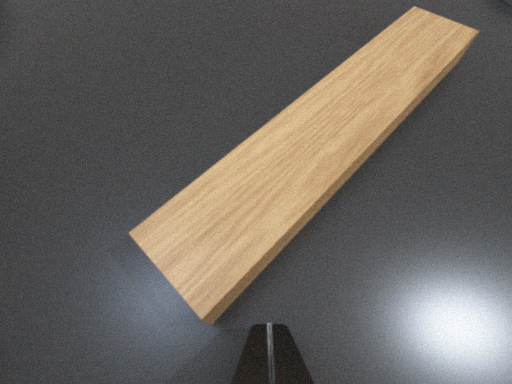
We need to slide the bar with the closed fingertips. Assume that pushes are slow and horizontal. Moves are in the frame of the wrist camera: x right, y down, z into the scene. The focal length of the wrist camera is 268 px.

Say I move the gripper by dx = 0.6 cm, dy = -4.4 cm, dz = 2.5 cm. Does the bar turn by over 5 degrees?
Yes

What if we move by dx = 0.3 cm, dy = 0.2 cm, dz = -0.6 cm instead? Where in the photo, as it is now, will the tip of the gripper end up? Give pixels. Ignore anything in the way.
[280, 348]

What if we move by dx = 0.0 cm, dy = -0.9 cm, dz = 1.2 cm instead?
[267, 288]

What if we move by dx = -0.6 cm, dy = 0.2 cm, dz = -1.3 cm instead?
[250, 359]

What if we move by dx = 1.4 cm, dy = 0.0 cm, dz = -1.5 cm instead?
[324, 356]
